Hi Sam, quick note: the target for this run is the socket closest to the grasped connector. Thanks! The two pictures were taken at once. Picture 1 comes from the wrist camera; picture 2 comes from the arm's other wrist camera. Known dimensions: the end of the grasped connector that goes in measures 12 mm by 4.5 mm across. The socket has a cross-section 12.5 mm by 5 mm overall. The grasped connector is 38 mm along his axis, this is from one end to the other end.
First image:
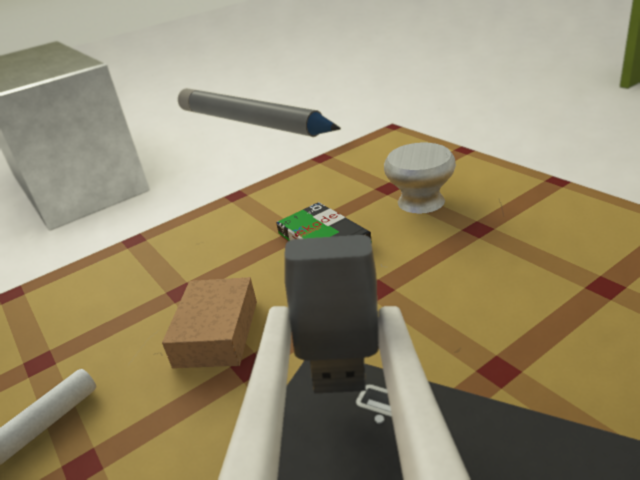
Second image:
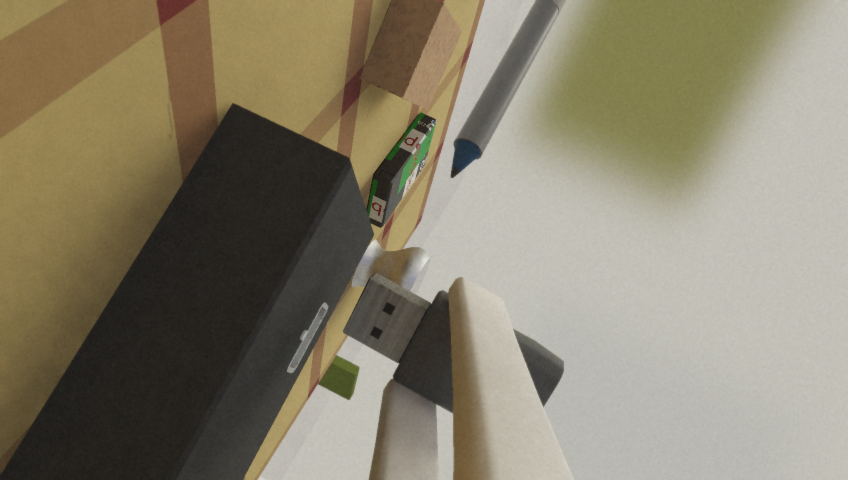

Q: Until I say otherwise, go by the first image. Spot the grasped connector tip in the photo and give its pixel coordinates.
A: x=339, y=385
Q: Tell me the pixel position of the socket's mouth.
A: x=388, y=402
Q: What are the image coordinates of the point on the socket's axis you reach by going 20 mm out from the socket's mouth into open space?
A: x=381, y=339
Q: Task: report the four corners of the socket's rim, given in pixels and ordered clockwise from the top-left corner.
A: x=368, y=387, x=417, y=402, x=409, y=418, x=359, y=402
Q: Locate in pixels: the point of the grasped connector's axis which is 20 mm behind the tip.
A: x=334, y=318
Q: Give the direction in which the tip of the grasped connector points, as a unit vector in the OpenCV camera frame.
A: [0.08, 0.86, 0.51]
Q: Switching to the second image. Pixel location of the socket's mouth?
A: x=308, y=337
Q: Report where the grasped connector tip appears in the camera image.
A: x=358, y=302
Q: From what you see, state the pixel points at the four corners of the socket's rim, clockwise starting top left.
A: x=321, y=306, x=325, y=310, x=294, y=368, x=289, y=366
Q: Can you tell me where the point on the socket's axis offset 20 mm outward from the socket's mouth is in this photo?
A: x=402, y=386
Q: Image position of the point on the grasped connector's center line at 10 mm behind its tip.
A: x=406, y=328
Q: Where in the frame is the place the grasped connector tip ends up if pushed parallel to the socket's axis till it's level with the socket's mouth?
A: x=329, y=287
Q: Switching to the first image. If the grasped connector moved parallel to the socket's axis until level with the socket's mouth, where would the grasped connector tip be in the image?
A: x=342, y=403
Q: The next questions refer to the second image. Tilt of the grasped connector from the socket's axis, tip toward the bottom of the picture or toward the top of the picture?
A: Up
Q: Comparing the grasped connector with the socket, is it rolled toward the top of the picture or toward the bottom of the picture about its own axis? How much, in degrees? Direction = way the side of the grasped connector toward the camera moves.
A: 28° down
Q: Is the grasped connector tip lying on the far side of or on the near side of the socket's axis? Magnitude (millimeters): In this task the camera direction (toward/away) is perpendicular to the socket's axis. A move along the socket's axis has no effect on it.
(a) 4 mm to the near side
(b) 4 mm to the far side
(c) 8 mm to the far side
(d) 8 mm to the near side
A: a
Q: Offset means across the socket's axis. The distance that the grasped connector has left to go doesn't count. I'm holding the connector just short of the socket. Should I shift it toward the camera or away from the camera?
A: I should shift it away from the camera.
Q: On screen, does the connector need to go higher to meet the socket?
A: No
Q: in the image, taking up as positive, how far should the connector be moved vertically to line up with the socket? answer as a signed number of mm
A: -10 mm
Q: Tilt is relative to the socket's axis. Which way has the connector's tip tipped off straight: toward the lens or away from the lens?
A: Toward the lens, by 3°.
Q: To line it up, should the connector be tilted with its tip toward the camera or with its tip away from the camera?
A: Tilt it 3° with its tip away from the camera.
